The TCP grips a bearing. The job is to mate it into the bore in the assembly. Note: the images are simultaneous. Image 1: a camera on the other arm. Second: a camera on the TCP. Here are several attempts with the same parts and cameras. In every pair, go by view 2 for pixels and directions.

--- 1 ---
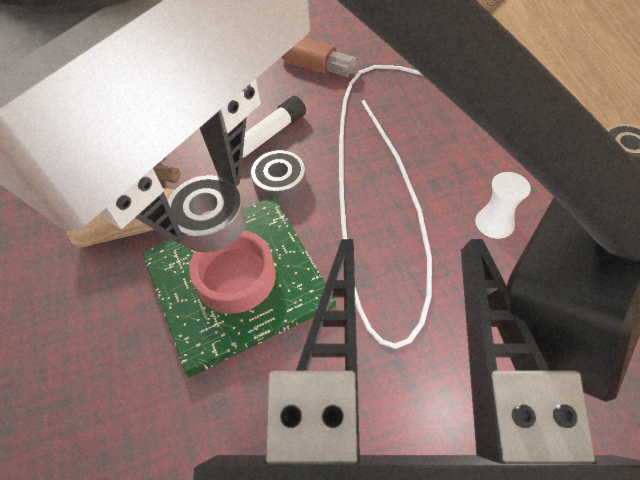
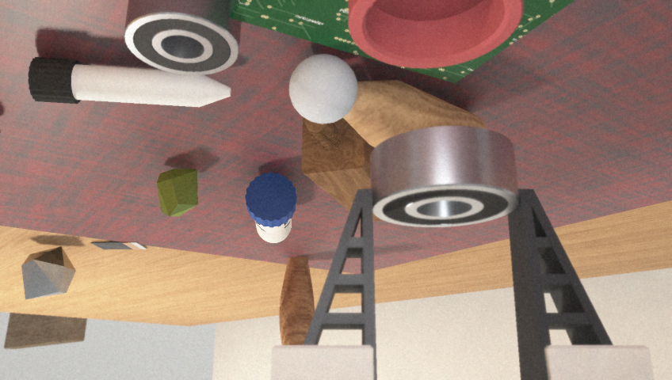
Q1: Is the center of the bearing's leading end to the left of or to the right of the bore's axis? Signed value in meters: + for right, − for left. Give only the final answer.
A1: -0.0004
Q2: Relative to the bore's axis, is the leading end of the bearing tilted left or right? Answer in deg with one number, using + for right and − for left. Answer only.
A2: 0
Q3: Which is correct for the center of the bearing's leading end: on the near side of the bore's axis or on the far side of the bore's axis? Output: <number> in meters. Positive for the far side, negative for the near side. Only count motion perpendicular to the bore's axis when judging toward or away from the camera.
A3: +0.0026
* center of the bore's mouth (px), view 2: [434, 24]
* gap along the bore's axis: 0.0287 m

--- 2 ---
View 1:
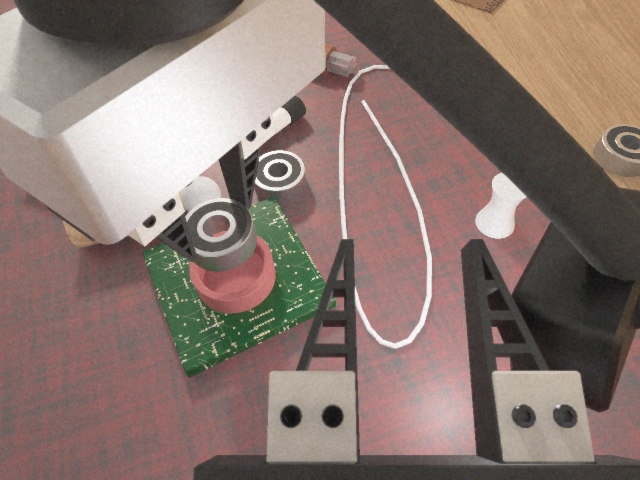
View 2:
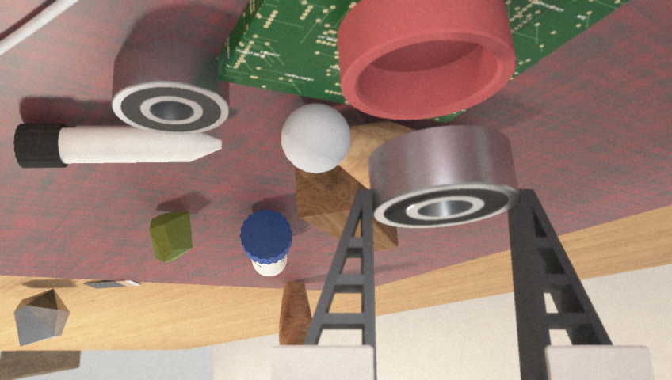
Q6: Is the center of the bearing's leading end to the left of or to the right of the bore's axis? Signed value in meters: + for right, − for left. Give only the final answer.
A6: 0.0000
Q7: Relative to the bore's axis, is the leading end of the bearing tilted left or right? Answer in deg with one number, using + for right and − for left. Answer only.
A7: 0
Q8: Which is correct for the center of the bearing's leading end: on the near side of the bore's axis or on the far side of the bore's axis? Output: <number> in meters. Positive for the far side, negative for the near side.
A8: -0.0001
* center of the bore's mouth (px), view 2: [427, 81]
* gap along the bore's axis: 0.0168 m

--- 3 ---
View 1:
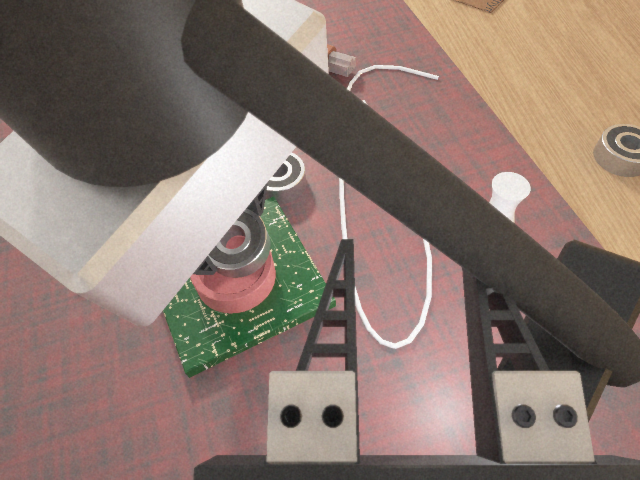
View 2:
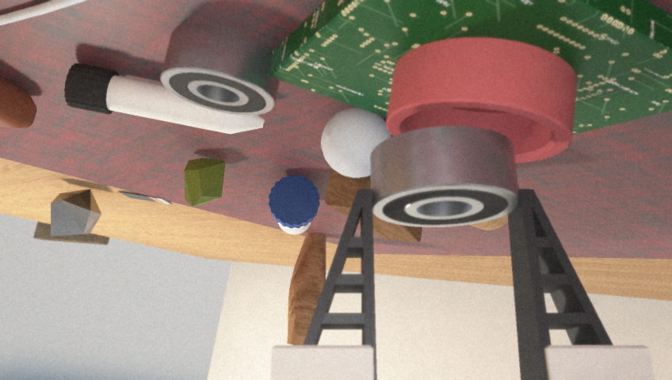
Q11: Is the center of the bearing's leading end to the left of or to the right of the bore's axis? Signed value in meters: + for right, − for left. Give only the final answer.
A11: -0.0062
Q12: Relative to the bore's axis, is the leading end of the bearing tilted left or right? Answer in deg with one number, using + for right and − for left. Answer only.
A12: -10
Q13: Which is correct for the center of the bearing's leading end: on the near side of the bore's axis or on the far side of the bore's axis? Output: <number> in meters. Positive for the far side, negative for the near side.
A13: -0.0011
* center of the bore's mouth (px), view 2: [474, 136]
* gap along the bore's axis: 0.0051 m

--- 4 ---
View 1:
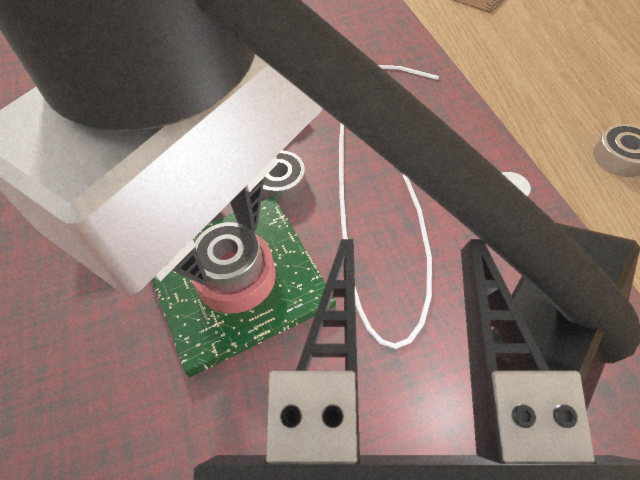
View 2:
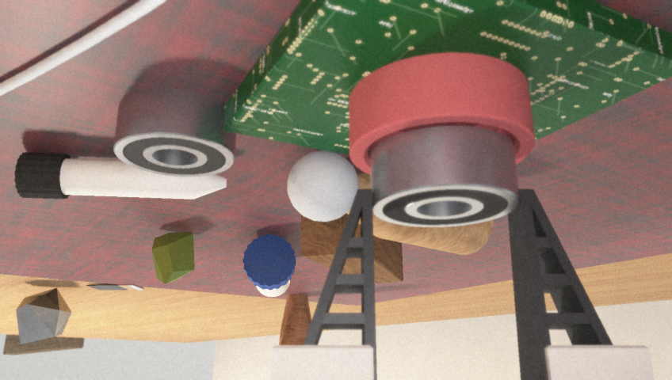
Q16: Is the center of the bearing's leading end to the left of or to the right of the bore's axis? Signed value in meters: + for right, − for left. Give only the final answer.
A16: +0.0001
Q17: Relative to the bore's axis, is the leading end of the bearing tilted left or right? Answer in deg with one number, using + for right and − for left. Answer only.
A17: 0
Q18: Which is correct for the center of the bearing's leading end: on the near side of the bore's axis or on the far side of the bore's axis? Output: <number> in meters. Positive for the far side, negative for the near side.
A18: -0.0001
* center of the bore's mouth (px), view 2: [440, 154]
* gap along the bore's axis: 0.0002 m

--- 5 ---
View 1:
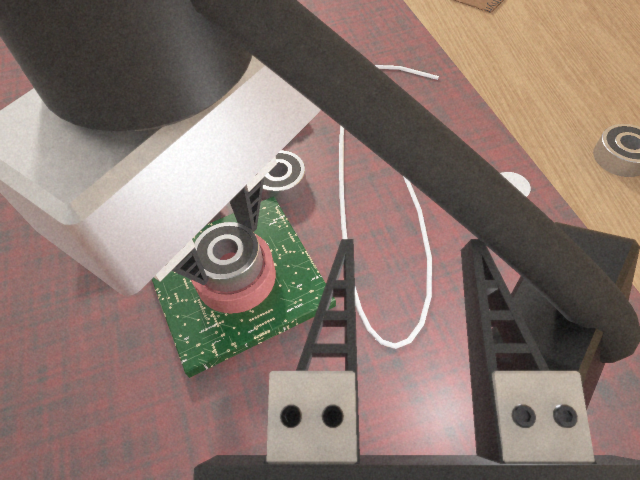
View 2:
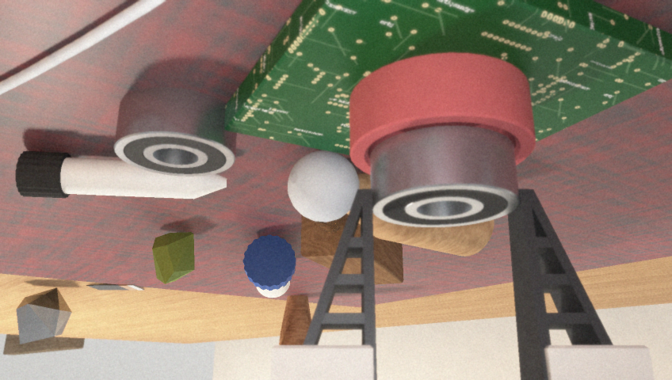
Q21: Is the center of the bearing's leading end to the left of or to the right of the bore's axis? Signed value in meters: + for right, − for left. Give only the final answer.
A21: 0.0000
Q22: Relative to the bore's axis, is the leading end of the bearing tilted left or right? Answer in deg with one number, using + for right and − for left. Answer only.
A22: 0
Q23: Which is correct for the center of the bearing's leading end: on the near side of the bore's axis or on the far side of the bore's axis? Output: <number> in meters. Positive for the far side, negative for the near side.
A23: 0.0000
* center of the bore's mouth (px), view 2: [440, 155]
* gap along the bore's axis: 0.0002 m
